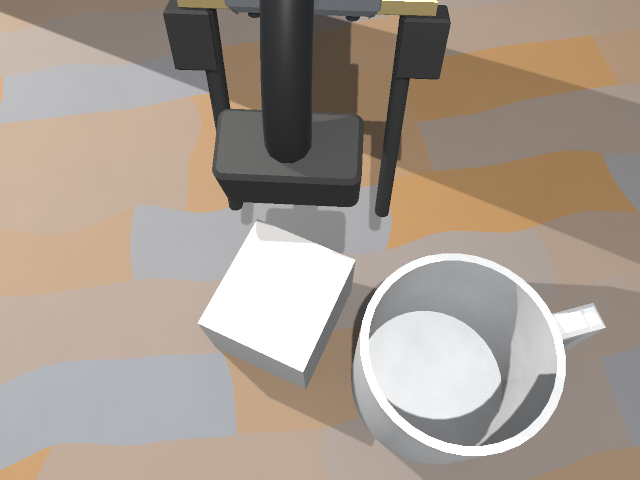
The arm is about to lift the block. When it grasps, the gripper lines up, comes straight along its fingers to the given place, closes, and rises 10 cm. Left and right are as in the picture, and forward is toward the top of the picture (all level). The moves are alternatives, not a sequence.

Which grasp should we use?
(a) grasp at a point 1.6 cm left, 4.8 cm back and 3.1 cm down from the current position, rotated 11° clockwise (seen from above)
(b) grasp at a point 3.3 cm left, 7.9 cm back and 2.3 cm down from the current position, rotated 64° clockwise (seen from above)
(a)
